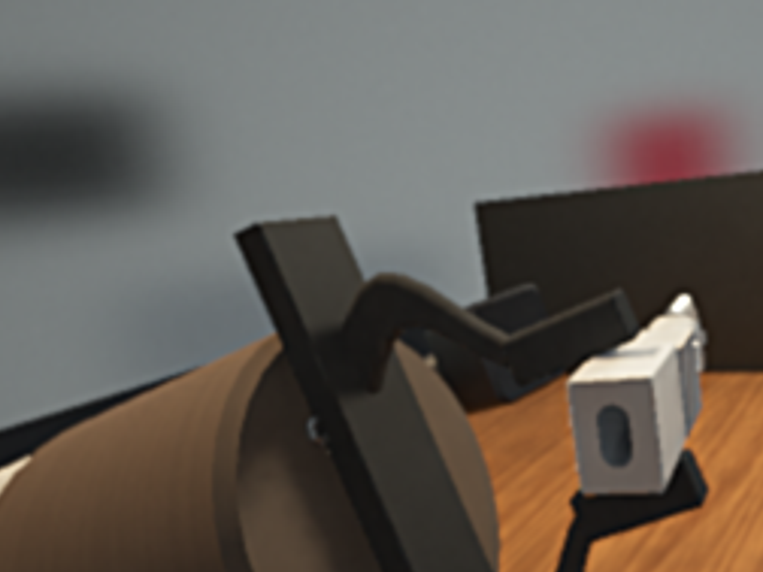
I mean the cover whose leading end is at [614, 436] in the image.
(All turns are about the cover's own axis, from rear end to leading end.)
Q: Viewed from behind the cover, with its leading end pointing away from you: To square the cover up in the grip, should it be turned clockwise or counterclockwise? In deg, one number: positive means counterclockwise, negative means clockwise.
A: -17.6
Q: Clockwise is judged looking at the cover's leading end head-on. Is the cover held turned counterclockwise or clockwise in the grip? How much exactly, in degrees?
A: 17.6° clockwise
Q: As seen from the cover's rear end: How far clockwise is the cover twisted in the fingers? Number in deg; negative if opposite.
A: -17.6
